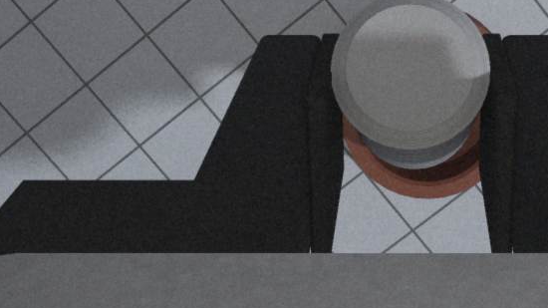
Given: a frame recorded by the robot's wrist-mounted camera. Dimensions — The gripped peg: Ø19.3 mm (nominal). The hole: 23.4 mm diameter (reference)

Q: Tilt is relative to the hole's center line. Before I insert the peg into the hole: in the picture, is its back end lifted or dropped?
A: Lifted
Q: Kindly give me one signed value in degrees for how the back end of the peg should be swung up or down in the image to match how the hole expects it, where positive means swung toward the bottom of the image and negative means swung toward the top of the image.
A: +19°
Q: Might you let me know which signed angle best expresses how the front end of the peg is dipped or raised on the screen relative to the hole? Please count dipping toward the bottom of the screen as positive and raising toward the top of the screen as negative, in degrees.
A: +19°
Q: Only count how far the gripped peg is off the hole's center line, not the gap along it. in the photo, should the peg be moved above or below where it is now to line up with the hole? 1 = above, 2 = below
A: 2
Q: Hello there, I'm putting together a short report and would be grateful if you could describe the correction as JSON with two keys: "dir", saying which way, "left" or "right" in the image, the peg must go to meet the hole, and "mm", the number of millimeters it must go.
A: {"dir": "right", "mm": 2.2}
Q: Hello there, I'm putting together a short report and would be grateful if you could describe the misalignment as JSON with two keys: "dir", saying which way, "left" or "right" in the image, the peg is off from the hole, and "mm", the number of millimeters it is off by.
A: {"dir": "left", "mm": 2.2}
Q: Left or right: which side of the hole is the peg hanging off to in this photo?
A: left
